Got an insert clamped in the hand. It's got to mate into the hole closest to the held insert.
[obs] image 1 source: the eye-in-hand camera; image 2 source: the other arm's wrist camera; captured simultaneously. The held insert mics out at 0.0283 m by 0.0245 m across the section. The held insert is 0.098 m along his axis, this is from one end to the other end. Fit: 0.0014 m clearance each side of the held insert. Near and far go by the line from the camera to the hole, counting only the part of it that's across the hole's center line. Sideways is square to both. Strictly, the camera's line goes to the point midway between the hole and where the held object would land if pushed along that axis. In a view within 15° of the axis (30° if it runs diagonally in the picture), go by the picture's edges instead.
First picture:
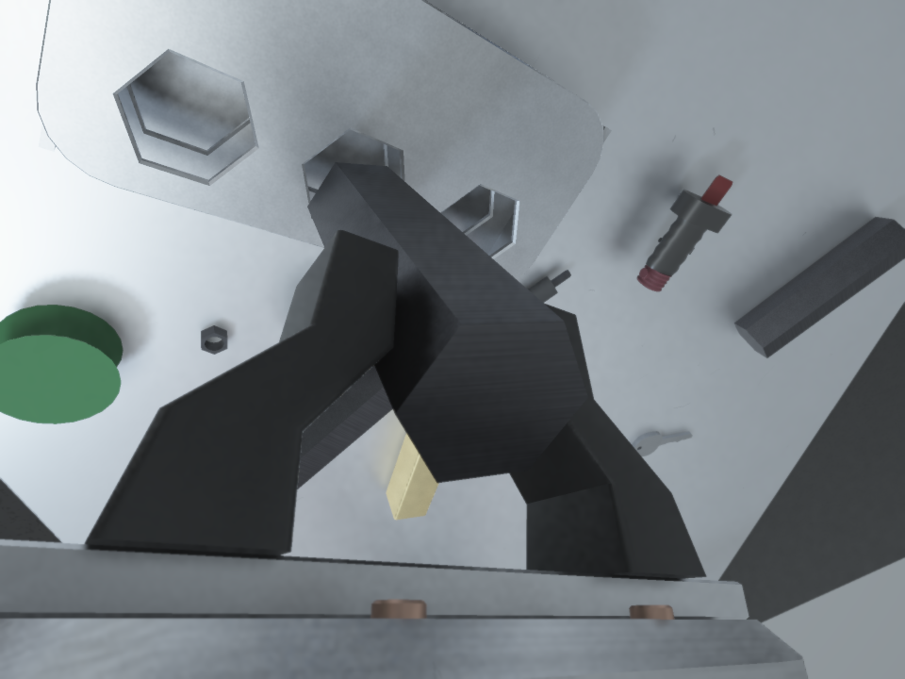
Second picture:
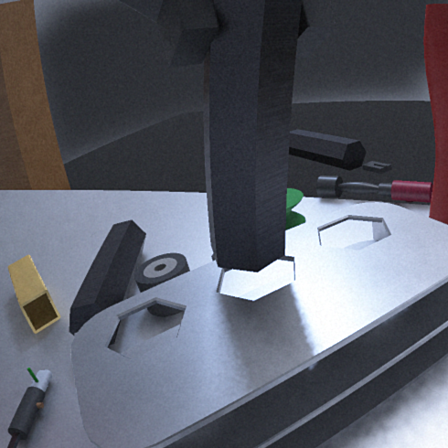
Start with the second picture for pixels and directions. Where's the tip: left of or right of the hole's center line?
left

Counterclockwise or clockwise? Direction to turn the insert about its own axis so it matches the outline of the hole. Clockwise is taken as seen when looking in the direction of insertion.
clockwise

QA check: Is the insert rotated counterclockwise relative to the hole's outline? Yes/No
Yes

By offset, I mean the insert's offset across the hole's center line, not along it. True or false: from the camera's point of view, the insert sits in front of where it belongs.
False

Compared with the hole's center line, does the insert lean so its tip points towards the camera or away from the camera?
away

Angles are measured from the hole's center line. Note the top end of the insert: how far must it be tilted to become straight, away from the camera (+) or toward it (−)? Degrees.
8°

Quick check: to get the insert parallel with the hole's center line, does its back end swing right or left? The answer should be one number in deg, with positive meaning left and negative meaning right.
9

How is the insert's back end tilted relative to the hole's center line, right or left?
right

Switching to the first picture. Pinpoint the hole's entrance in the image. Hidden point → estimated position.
[356, 184]

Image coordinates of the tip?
[359, 208]

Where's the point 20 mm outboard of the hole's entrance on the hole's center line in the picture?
[373, 217]

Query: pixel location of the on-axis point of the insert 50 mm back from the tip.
[404, 273]

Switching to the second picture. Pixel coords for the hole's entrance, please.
[256, 273]

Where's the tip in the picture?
[247, 249]

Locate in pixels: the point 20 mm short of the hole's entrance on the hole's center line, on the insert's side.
[244, 223]

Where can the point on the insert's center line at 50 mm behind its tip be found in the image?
[245, 111]

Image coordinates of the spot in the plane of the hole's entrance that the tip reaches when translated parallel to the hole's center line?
[252, 270]

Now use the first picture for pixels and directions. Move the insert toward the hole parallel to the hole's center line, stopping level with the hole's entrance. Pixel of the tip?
[352, 195]

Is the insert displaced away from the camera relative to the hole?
Yes

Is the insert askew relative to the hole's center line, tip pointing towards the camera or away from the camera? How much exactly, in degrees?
away, 11°

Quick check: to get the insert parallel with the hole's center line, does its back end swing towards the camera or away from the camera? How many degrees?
away, 11°
